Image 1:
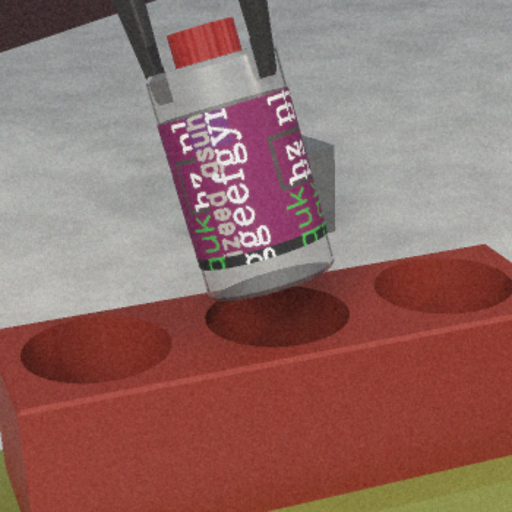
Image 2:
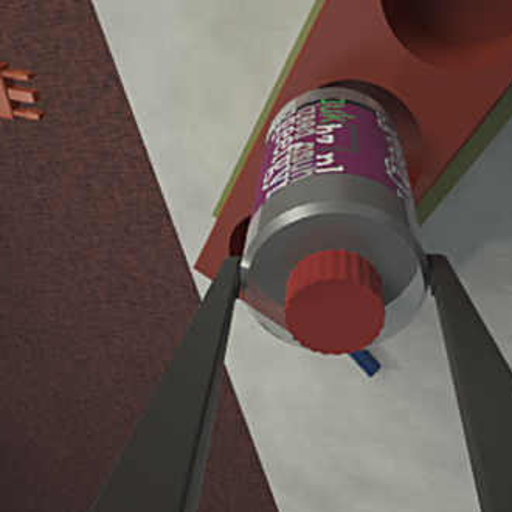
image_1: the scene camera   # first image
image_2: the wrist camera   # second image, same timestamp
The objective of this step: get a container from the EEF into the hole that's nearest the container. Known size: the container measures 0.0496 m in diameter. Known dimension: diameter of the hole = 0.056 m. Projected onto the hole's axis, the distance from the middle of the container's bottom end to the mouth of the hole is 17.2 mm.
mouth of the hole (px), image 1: [277, 315]
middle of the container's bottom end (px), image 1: [272, 281]
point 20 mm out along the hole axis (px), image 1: [275, 267]
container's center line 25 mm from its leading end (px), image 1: [254, 217]
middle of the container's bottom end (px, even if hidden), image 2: [332, 151]
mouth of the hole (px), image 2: [355, 150]
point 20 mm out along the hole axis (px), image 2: [339, 171]
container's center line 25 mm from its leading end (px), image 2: [333, 183]
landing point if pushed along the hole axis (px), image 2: [346, 134]
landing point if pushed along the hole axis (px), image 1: [274, 322]

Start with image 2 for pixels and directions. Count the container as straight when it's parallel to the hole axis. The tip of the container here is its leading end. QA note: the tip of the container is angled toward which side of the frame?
Left

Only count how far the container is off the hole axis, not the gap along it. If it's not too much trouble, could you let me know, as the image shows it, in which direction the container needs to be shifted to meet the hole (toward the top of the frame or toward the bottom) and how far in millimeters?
Toward the bottom of the frame, 6.1 mm

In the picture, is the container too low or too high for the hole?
It's too high in the picture.
